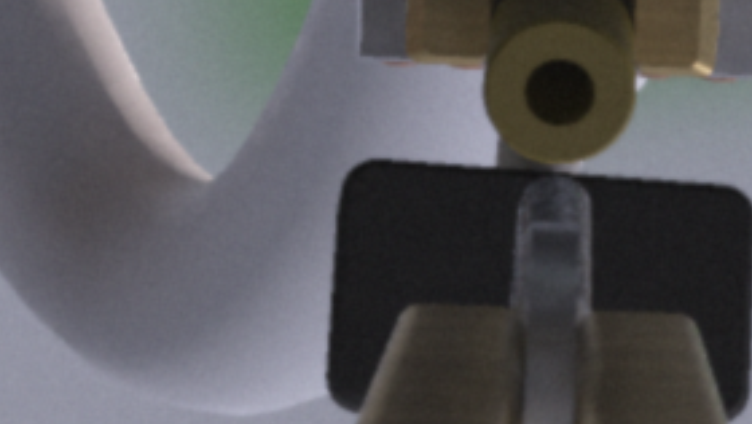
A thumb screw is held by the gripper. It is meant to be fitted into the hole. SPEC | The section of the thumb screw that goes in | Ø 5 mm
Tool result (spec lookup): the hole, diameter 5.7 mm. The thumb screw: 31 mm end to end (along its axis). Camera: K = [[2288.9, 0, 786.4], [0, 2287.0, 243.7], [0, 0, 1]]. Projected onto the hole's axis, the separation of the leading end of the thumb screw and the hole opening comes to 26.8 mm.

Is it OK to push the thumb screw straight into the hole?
Yes. It's lined up and straight, so push it straight in.

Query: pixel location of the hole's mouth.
(559, 92)

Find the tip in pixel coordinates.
(554, 207)

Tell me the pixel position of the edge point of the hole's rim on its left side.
(524, 91)

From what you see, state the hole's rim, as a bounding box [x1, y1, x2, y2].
[524, 58, 595, 126]

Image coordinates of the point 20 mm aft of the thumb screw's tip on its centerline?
(549, 320)

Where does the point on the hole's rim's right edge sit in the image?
(595, 94)

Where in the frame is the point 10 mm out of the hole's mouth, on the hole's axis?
(558, 131)

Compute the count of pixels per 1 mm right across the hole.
12.6

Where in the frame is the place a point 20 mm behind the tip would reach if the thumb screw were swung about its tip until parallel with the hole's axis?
(550, 320)

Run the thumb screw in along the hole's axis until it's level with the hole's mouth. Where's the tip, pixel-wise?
(559, 93)
